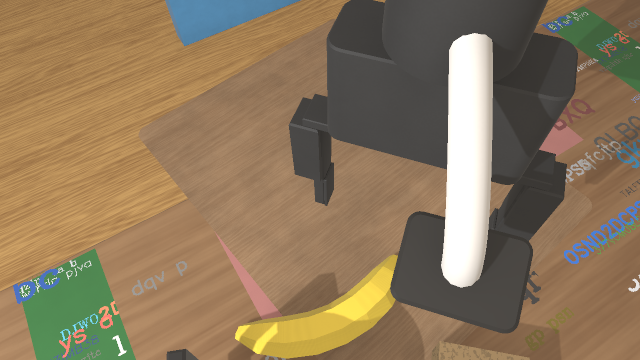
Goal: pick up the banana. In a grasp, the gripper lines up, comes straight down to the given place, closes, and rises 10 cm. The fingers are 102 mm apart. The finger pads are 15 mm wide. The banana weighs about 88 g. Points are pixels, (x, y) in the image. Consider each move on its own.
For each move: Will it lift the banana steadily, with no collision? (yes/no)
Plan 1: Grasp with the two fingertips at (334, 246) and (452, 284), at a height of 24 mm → no
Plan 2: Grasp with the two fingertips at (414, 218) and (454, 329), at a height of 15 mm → no
